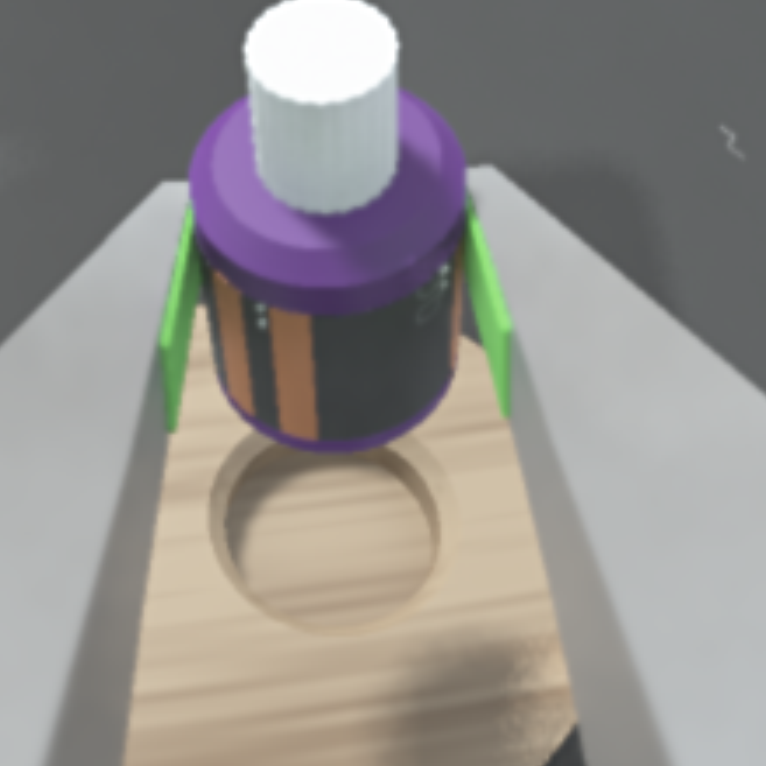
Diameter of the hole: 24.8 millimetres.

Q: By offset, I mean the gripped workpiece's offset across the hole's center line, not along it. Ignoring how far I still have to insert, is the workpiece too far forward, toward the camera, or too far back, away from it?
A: It's too far forward.

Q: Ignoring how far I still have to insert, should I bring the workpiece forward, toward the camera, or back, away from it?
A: I should bring it back.

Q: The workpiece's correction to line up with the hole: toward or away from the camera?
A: Away

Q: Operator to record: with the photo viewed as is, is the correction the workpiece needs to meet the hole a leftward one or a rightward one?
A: Rightward

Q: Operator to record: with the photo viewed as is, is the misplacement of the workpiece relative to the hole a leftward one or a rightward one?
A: Leftward

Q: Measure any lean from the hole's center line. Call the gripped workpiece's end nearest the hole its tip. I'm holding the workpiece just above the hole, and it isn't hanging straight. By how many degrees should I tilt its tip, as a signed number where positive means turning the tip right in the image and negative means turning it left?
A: -9°

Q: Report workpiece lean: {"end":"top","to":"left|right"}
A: {"end":"top","to":"left"}

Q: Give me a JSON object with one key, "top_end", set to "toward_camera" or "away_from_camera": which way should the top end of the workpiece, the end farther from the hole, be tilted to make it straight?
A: {"top_end": "toward_camera"}

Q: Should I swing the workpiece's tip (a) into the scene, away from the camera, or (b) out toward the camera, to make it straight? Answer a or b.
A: a

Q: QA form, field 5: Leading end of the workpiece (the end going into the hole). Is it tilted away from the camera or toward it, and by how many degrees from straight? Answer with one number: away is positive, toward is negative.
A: -2°
